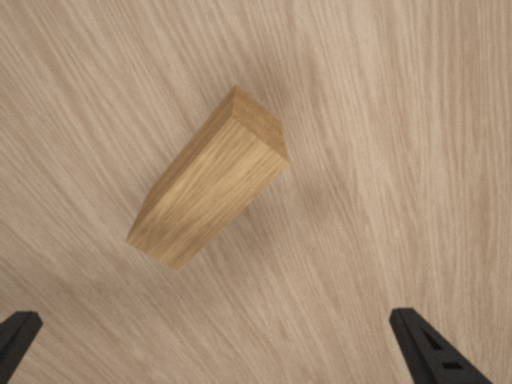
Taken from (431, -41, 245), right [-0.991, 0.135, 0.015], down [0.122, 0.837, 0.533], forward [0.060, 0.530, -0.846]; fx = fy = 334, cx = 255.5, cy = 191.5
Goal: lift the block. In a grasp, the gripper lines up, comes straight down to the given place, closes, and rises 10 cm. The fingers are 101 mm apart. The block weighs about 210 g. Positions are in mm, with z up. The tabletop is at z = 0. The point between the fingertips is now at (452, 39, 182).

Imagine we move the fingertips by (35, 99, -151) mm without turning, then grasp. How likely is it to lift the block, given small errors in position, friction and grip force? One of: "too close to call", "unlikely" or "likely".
unlikely

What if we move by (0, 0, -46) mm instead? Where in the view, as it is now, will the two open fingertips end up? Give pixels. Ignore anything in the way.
(101, 220) and (350, 219)

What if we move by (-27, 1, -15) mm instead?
(146, 270) and (456, 268)
